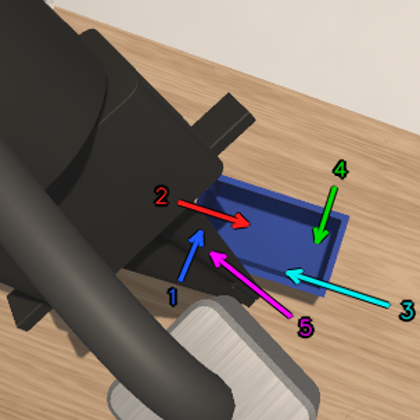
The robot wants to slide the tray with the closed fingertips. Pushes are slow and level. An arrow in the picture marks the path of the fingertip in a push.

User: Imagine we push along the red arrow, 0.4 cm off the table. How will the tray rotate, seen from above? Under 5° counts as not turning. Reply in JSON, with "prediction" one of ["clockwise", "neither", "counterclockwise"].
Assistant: {"prediction": "neither"}
